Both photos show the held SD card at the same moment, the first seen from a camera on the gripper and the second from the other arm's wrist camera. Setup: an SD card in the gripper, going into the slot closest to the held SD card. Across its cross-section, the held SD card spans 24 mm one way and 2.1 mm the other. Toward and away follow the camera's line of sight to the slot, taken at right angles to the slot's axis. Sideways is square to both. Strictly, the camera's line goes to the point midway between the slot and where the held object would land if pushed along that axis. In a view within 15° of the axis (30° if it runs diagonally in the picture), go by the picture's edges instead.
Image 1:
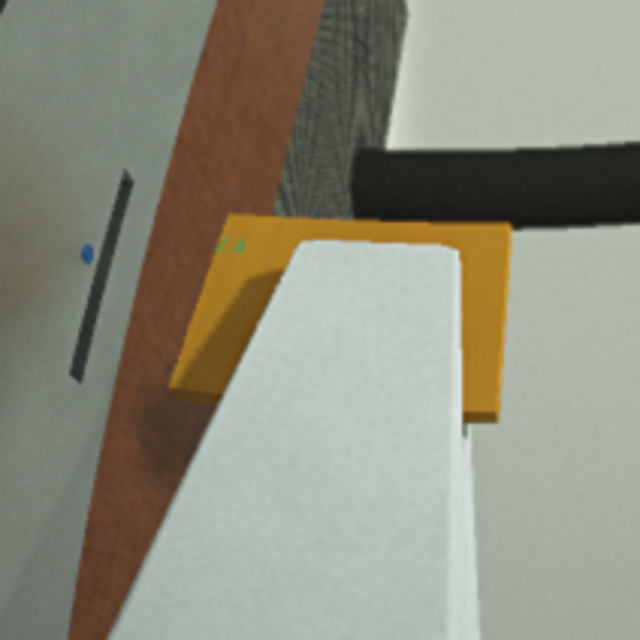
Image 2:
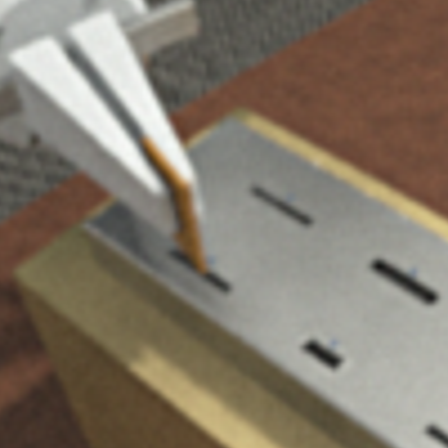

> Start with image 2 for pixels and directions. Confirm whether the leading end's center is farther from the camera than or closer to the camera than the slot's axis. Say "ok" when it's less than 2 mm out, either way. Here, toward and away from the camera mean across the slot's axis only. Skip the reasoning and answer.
ok

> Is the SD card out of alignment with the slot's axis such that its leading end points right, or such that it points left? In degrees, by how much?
left, 1°

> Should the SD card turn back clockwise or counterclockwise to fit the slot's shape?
counterclockwise

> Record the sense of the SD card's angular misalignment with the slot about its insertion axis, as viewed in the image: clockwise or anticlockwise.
clockwise
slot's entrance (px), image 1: (102, 272)
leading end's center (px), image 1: (201, 301)
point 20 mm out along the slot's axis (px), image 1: (277, 290)
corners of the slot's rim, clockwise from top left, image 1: (124, 167), (134, 181), (81, 384), (68, 374)
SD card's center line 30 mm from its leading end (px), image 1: (485, 317)
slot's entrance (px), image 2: (199, 269)
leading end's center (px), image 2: (184, 247)
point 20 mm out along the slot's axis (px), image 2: (188, 220)
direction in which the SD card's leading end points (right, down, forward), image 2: [0.07, 0.58, 0.81]
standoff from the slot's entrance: 10.9 mm
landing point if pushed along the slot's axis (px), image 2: (191, 273)
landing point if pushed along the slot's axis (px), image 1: (109, 290)
